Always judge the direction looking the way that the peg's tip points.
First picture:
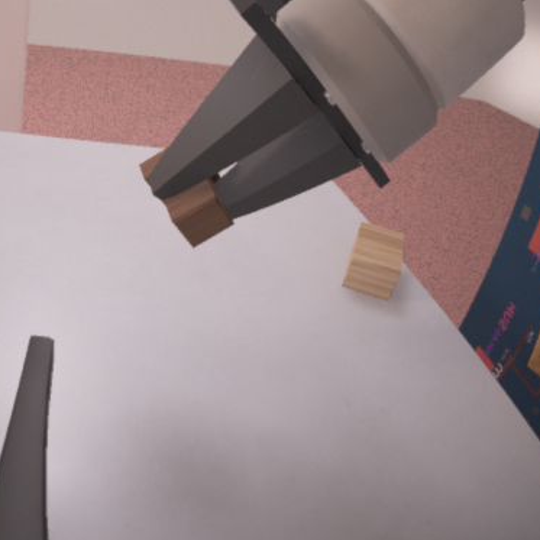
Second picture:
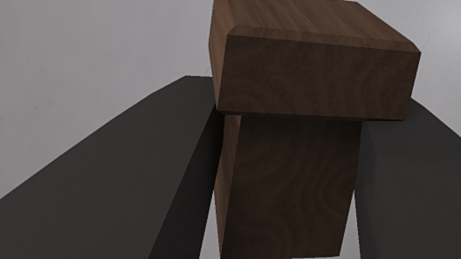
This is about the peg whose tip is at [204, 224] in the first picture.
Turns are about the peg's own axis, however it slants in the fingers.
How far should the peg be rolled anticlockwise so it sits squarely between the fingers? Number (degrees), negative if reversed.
-12.5
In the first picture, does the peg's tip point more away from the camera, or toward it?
Toward
